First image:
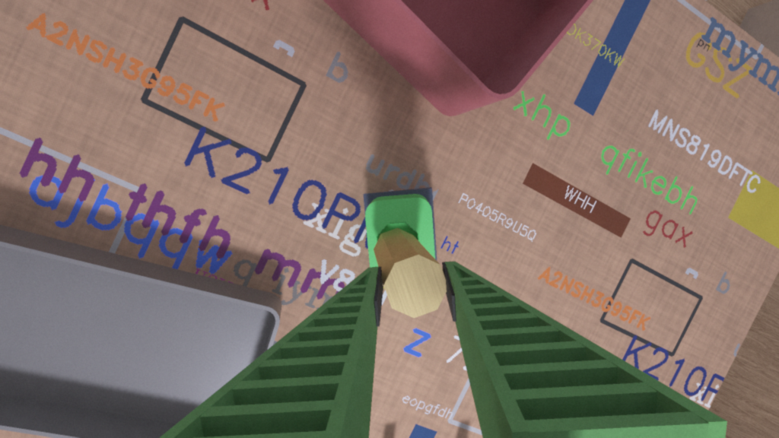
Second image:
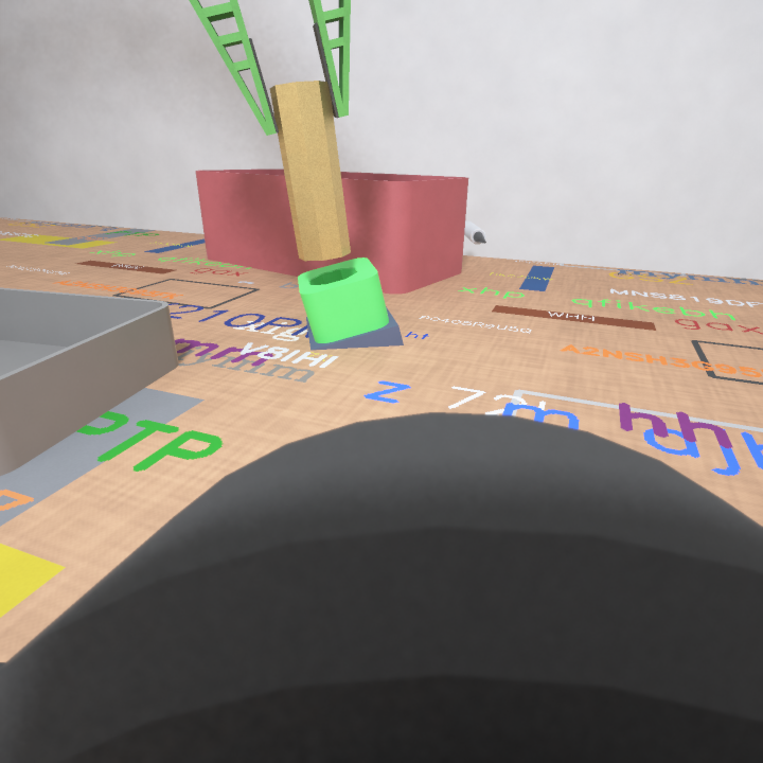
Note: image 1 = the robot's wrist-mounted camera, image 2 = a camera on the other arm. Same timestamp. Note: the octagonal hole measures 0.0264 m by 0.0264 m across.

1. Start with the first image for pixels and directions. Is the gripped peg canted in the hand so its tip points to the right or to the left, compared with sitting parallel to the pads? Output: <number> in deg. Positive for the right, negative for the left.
-7
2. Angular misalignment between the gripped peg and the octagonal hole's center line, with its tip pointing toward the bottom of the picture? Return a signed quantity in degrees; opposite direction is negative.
1
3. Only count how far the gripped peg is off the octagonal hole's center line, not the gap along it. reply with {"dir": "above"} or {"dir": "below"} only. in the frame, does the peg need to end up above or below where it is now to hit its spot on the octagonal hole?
{"dir": "above"}
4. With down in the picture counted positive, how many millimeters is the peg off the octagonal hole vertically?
1.8 mm
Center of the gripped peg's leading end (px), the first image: (396, 250)
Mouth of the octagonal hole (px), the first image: (398, 243)
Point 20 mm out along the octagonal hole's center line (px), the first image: (397, 250)
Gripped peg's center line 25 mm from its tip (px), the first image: (401, 259)
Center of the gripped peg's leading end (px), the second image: (324, 255)
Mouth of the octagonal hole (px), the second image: (332, 276)
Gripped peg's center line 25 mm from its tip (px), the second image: (317, 206)
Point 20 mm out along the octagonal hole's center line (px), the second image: (322, 239)
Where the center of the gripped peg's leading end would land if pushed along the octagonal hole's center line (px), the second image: (331, 277)
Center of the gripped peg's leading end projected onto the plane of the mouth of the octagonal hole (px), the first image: (396, 246)
